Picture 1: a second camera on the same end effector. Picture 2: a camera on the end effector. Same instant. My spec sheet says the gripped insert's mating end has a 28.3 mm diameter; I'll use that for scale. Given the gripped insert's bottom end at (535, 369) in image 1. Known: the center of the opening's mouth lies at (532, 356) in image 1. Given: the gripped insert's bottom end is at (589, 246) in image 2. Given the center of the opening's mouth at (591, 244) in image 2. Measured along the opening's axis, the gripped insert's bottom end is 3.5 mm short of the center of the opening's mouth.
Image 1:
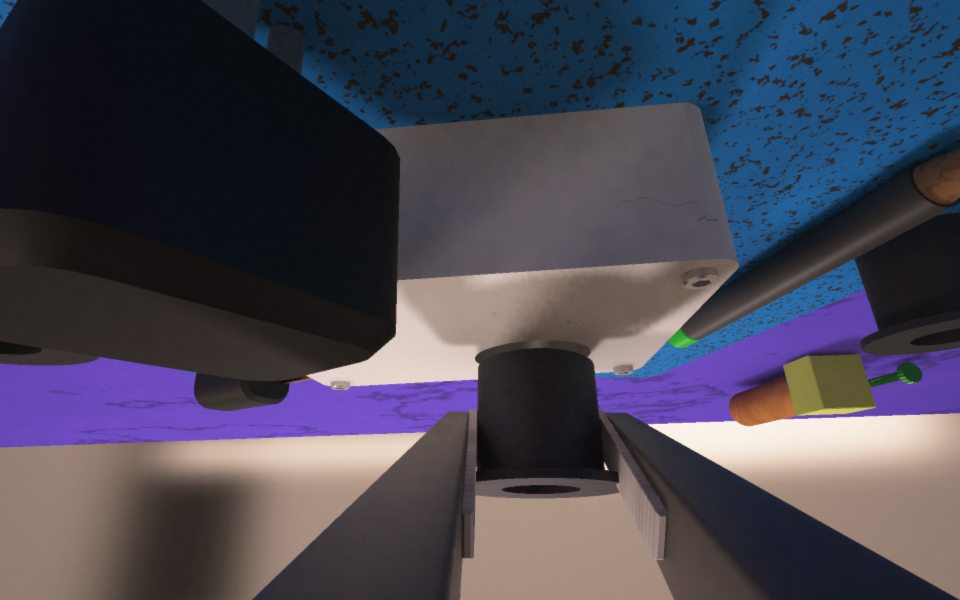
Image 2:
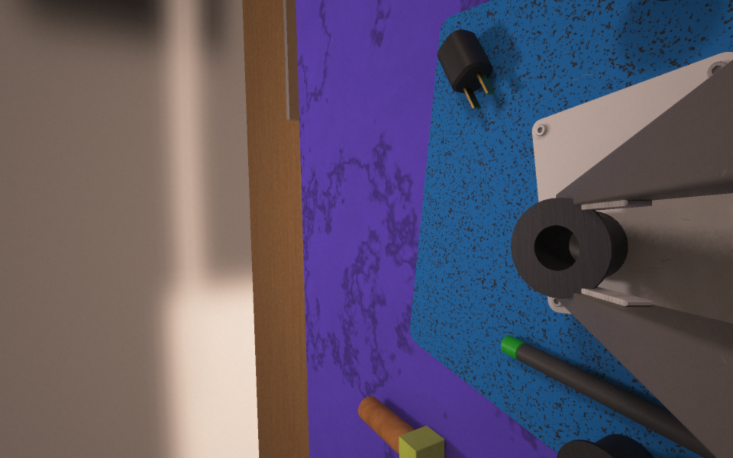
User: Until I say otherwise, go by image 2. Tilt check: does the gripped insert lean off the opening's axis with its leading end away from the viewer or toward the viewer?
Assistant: Away
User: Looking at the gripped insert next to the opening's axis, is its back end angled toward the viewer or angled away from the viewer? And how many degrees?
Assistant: 6° toward
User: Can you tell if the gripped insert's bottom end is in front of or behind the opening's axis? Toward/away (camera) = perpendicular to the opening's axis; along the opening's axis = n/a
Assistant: In front
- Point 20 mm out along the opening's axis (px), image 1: (538, 439)
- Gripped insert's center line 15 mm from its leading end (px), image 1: (538, 431)
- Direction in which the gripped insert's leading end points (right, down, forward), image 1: [0.01, -0.89, 0.46]
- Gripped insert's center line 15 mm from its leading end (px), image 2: (572, 247)
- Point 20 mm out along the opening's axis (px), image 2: (563, 247)
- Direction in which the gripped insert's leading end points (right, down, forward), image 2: [0.81, 0.00, 0.58]
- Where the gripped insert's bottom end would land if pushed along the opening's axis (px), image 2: (594, 245)
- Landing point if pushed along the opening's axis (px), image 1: (534, 355)
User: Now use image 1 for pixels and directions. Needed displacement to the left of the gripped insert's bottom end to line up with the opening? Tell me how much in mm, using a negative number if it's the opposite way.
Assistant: 0
